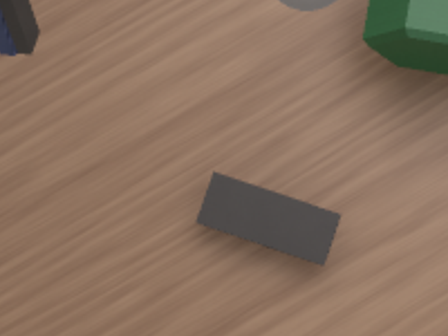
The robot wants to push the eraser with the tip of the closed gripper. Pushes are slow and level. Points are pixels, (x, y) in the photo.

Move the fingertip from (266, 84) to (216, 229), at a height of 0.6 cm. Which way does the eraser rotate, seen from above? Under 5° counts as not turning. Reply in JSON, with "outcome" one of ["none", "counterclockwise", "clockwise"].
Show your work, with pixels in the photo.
In the photo, it goes mostly down.
The center of mass is at (269, 219).
The push's line passes left of the center of mass.
Pushing down, left of the center of mass, turns it counterclockwise.
Answer: {"outcome": "counterclockwise"}
